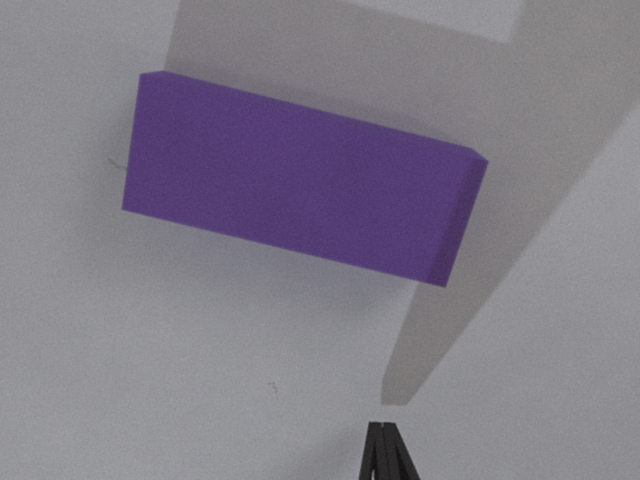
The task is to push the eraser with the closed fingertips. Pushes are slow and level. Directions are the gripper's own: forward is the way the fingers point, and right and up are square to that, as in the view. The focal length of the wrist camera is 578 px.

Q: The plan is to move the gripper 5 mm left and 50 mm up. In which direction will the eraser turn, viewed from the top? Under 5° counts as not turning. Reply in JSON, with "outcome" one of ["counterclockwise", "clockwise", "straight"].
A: {"outcome": "counterclockwise"}

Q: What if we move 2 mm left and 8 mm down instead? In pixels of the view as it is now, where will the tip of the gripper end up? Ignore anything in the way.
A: (367, 465)
